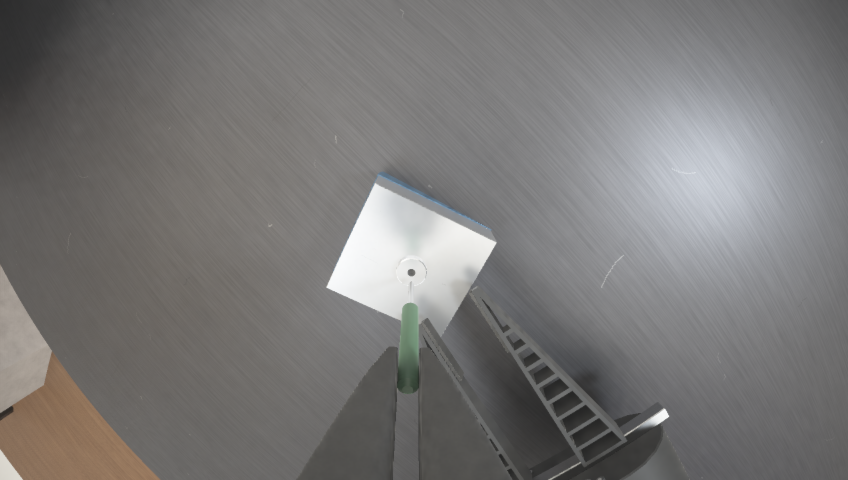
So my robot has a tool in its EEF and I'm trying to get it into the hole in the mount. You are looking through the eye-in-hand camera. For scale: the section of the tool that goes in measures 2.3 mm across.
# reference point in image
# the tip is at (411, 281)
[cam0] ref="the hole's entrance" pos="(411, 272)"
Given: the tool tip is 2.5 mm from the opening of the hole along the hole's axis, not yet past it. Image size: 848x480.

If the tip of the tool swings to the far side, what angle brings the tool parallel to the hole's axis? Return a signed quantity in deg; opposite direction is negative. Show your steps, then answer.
Tip at (411, 281)
50 mm back along its center line: (409, 347)
If it were straight, that would be at (409, 341)
The difference has a component of 5.9 px to the far side
At about 2.49 px/mm, that's 5.9 / 2.49 = 2.4 mm
Its back end leans asin(2.4 / 50) = 3° that way, so its tip points to the near side
Answer: 3

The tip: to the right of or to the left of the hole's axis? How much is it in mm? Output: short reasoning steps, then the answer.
Tip at (411, 281), hole at (411, 272)
Gap along the axis ≈ 2.5 mm
Pushed straight in, it lands at (411, 278)
Its miss has a component of 0.3 px right
Scale that way ≈ 2.25 px/mm
Offset = 0.3 / 2.25 = 0.1 mm
Answer: 0.1 mm right

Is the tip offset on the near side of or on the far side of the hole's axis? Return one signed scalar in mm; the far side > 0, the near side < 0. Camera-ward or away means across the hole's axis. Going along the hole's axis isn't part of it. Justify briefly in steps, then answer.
Tip at (411, 281), hole at (411, 272)
Gap along the axis ≈ 2.5 mm
Pushed straight in, it lands at (411, 278)
Its miss has a component of 6.1 px to the far side
Scale that way ≈ 2.06 px/mm
Offset = 6.1 / 2.06 = 3.0 mm
Answer: 3.0

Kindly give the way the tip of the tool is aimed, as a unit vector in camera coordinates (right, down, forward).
[-0.02, -0.35, 0.94]

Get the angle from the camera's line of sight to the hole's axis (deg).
23

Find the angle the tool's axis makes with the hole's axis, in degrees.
3
